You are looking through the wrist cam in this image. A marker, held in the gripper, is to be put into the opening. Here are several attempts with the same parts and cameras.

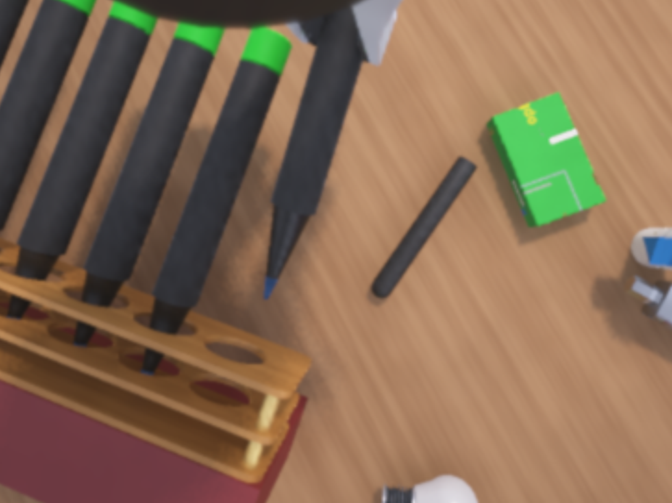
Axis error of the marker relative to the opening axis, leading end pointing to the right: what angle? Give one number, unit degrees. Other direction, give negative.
+2.9

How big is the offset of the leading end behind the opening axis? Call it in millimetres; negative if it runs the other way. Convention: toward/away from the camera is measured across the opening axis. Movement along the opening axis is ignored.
-1

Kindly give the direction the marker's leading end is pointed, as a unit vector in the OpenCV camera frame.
[-0.30, 0.94, 0.15]

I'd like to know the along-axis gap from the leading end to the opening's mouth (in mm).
21 mm

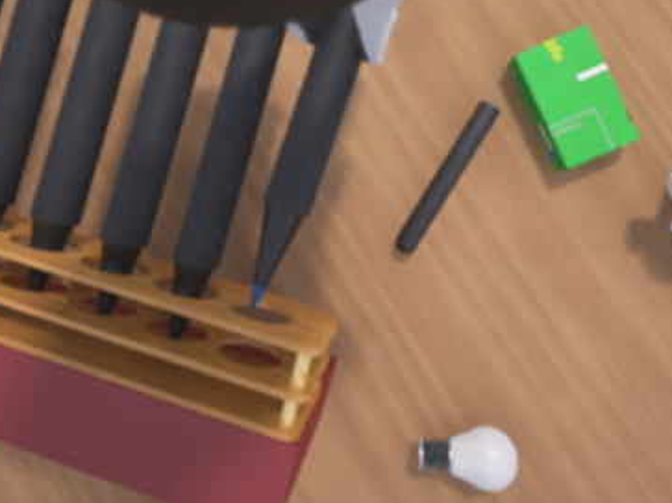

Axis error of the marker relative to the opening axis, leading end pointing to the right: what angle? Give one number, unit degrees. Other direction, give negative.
-2.9

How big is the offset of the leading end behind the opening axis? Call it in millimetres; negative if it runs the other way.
-8

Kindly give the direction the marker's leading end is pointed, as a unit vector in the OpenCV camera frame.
[-0.32, 0.95, 0.00]

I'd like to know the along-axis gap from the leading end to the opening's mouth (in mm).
2 mm

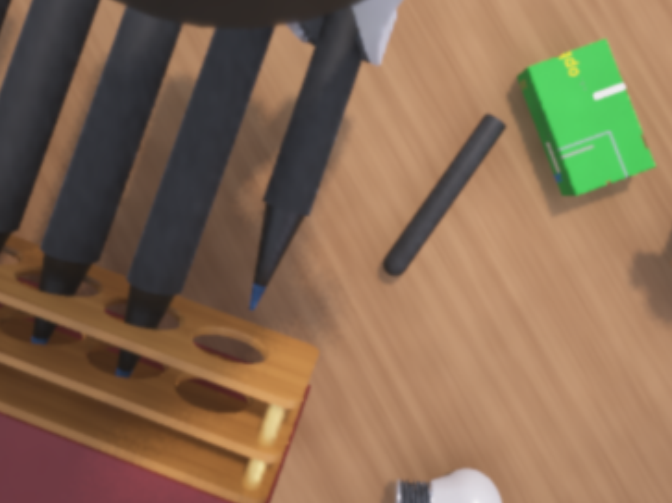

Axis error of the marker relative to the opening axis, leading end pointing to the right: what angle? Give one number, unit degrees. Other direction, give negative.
+0.6

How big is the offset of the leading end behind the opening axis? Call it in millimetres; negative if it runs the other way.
+15

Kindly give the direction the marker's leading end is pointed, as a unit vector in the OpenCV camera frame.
[-0.32, 0.95, 0.00]

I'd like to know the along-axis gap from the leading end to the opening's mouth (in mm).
7 mm
